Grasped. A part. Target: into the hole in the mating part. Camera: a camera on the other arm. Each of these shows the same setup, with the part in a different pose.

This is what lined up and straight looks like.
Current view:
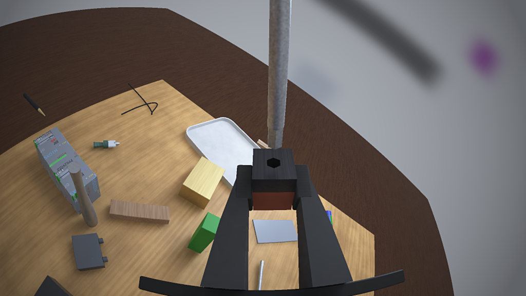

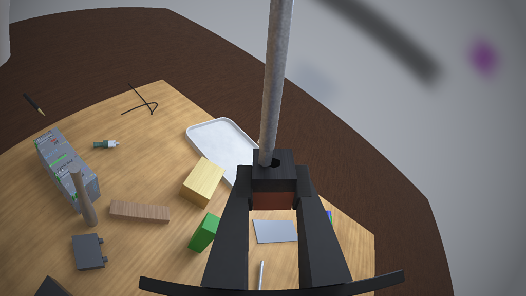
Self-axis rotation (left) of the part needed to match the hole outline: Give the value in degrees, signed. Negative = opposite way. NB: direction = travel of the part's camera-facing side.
-7
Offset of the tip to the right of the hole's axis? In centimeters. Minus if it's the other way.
-0.40
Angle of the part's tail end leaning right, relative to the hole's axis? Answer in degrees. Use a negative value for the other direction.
4
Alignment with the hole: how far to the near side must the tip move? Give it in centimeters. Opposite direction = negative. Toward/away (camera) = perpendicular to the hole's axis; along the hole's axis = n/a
-0.03
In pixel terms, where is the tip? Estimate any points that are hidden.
(264,162)
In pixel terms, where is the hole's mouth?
(273,162)

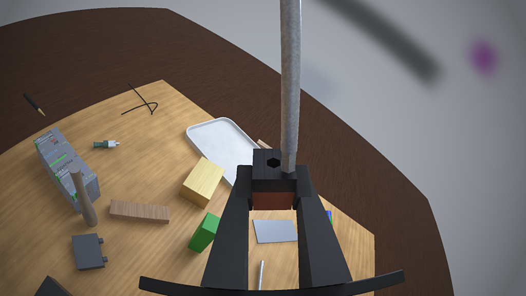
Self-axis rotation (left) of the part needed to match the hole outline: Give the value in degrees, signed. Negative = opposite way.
-3
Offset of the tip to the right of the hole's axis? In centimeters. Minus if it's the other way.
0.66
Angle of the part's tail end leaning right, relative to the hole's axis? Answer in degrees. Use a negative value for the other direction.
-3
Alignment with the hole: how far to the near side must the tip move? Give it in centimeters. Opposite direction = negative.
-0.52
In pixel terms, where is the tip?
(287,169)
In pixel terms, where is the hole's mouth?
(273,162)

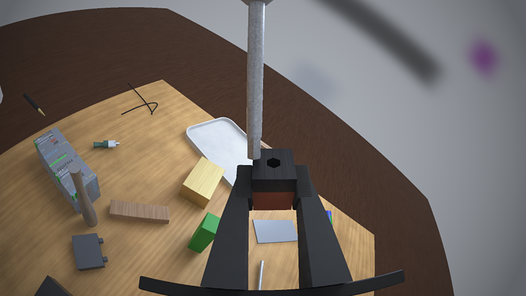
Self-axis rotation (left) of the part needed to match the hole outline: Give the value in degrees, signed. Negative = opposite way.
-2
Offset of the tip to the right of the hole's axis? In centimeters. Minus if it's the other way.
-0.91
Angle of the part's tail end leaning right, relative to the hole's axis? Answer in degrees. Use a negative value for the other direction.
1
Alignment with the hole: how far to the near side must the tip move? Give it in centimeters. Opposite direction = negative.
0.10
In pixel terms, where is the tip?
(253,157)
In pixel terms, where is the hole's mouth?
(273,162)
